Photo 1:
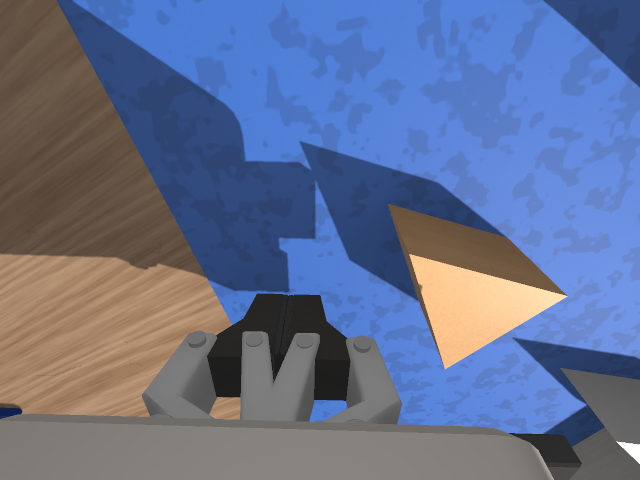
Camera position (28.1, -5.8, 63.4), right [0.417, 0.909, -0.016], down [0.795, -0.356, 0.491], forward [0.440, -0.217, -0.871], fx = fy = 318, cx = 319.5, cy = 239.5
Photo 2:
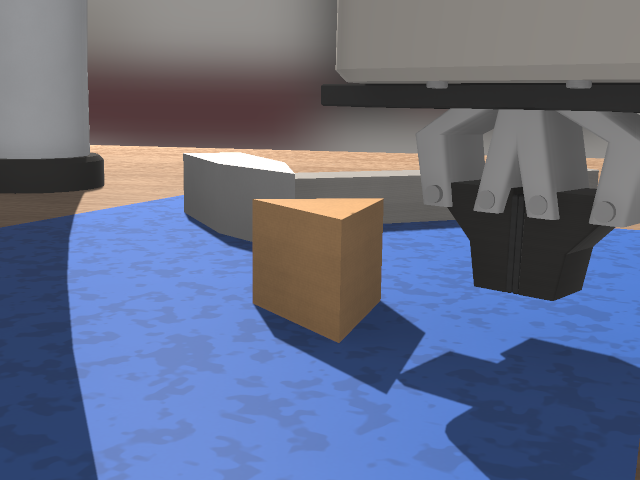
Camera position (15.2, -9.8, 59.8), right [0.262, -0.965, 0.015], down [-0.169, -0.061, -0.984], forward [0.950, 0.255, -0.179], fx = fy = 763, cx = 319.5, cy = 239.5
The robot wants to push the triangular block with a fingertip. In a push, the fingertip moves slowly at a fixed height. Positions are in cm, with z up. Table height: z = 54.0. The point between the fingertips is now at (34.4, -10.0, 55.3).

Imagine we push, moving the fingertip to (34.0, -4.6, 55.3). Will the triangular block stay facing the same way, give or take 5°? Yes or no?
No
